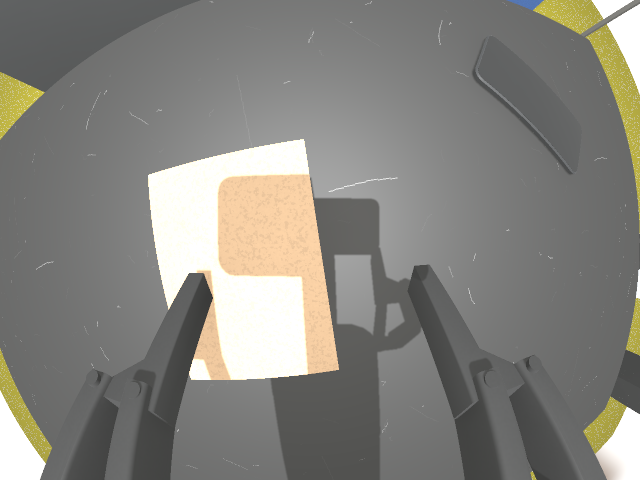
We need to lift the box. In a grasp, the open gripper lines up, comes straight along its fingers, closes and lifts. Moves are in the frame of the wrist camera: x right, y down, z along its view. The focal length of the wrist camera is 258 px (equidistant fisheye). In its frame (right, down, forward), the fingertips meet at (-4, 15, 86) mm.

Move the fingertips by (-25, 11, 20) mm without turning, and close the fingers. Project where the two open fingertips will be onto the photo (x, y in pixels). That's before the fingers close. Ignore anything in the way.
(180, 298) and (336, 297)

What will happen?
It's held firmly, and lifts cleanly.

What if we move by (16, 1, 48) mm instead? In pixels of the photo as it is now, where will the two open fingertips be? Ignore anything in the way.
(274, 273) and (407, 267)

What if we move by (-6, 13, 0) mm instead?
(197, 320) and (394, 316)

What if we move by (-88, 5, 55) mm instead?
(130, 271) and (223, 272)

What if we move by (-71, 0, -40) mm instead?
(17, 285) and (146, 302)

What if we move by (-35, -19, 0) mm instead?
(134, 233) and (312, 224)

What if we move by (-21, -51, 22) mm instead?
(190, 166) and (344, 155)

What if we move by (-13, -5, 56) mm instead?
(227, 259) and (353, 255)

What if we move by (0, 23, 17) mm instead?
(228, 331) and (394, 325)
